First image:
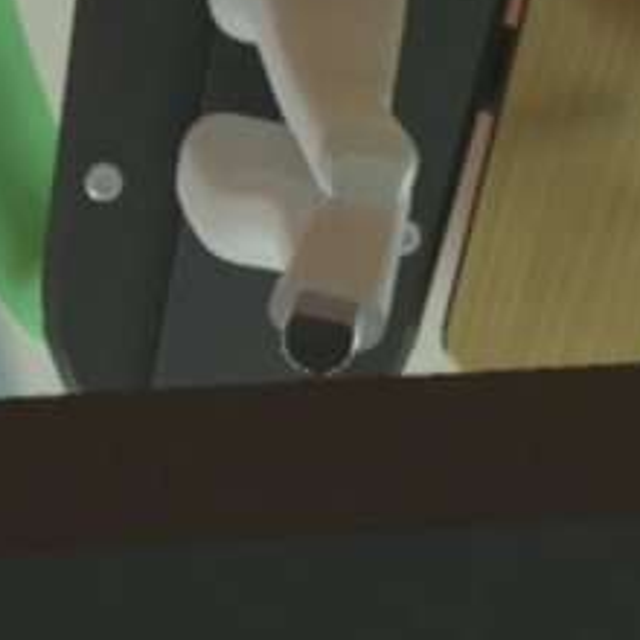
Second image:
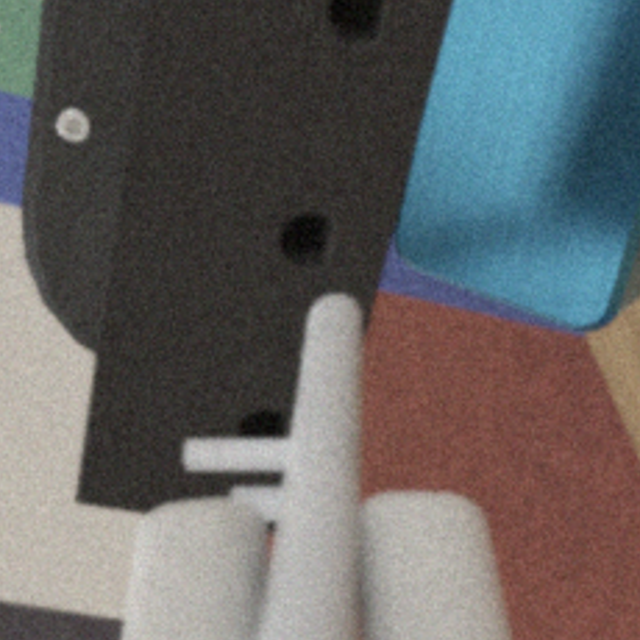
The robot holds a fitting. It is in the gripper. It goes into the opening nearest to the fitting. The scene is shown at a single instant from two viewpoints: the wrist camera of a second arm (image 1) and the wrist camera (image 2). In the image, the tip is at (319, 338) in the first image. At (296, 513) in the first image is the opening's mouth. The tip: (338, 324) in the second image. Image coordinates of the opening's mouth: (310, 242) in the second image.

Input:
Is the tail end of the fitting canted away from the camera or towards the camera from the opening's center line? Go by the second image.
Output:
Towards
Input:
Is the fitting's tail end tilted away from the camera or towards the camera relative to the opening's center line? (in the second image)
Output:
Towards
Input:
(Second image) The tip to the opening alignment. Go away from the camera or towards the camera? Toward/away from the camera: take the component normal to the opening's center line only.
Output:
Away
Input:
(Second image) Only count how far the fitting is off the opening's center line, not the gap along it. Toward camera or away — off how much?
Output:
3.1 mm toward the camera.
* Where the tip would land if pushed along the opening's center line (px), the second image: (329, 210)
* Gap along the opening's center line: 22.0 mm
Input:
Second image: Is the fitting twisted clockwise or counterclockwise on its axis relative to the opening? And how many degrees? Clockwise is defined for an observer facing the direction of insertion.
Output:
13.4° counterclockwise
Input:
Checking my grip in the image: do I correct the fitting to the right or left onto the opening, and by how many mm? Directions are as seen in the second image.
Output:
Left, 1.9 mm
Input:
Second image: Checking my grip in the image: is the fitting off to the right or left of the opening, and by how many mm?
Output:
Right, 1.9 mm
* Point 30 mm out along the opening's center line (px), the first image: (256, 313)
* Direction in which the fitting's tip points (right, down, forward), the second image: [0.05, -0.34, 0.94]
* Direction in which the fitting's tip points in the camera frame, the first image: [-0.13, 0.45, -0.88]
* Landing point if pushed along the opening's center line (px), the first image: (364, 491)
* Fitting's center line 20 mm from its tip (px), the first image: (342, 271)
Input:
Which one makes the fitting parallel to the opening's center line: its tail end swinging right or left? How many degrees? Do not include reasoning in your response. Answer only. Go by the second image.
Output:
2.9° right
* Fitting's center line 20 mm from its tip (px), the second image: (331, 413)
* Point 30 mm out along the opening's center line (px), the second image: (319, 416)
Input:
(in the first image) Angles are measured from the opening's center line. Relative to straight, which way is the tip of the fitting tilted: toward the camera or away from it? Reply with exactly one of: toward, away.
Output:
toward
